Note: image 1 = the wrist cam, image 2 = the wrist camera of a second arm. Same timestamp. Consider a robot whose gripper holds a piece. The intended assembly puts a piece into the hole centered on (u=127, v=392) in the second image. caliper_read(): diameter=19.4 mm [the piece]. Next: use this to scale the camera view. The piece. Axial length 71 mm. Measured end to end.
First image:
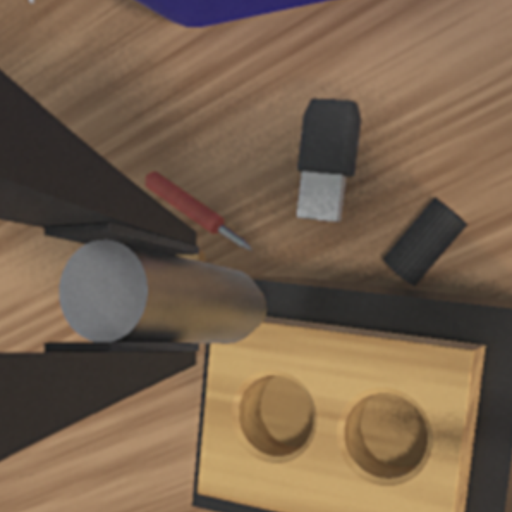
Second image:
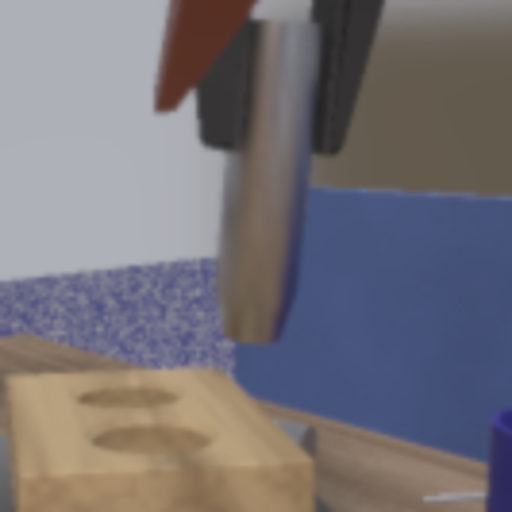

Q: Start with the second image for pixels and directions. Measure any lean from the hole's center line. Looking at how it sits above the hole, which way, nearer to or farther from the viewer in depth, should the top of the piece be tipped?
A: Away from the viewer
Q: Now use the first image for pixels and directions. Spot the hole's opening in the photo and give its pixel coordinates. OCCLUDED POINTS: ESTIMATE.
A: [273, 416]
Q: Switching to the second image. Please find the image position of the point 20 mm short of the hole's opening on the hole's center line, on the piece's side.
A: [126, 306]
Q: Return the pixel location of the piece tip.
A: [251, 336]
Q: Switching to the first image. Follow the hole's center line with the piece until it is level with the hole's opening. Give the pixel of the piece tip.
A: [259, 307]
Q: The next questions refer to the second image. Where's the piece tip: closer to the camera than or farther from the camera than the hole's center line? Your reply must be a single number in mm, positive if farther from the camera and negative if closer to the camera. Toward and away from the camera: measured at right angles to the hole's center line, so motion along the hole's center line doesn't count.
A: 13
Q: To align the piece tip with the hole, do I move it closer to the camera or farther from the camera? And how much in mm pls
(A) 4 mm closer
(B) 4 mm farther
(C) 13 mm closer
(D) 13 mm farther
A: C
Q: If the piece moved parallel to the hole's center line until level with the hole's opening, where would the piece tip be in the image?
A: [250, 379]
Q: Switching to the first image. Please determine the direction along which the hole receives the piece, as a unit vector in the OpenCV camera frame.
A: [0.39, -0.07, 0.92]
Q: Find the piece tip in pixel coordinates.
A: [244, 308]
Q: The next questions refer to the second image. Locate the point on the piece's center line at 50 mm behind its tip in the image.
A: [272, 120]
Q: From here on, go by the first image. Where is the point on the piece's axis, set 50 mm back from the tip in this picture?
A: [155, 297]
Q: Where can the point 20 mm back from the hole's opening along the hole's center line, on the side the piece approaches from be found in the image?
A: [242, 427]
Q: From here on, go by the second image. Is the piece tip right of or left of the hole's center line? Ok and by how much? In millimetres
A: Right, 28 mm
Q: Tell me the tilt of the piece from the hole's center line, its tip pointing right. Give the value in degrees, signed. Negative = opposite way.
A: -5
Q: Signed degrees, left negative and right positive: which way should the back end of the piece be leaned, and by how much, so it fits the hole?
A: -5°
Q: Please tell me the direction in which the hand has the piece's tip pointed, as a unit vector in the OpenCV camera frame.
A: [-0.06, 0.97, 0.23]
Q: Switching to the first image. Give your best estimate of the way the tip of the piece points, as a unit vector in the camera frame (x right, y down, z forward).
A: [0.33, 0.00, 0.94]
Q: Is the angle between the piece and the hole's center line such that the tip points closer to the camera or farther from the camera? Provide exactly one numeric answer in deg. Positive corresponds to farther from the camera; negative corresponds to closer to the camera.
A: 4
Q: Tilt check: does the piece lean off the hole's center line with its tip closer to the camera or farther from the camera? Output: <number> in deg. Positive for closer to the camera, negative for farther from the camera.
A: -4
